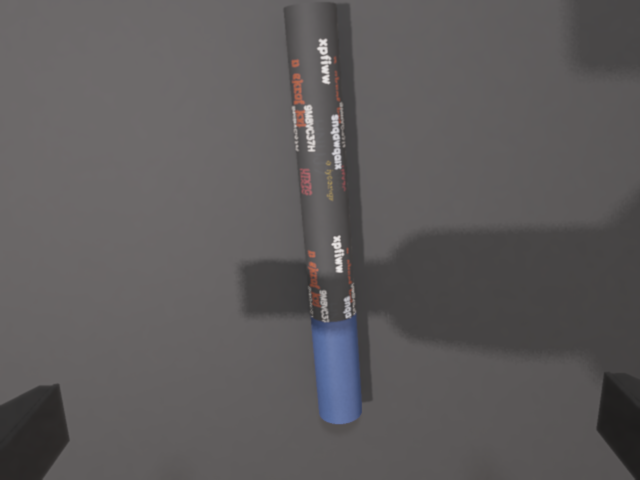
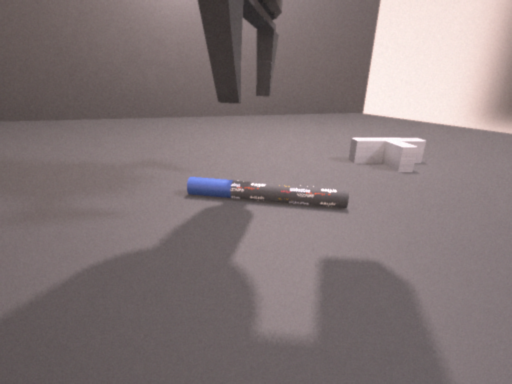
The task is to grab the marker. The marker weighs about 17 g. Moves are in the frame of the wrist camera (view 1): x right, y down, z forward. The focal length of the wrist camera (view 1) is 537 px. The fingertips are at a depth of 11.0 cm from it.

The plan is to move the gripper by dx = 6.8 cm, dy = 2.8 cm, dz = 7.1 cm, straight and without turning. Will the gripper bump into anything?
No

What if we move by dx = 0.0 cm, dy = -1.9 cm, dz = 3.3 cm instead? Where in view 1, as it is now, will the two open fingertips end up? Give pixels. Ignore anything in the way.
[123, 302] and [535, 293]

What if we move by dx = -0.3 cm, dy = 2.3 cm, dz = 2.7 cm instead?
[101, 469] and [531, 461]
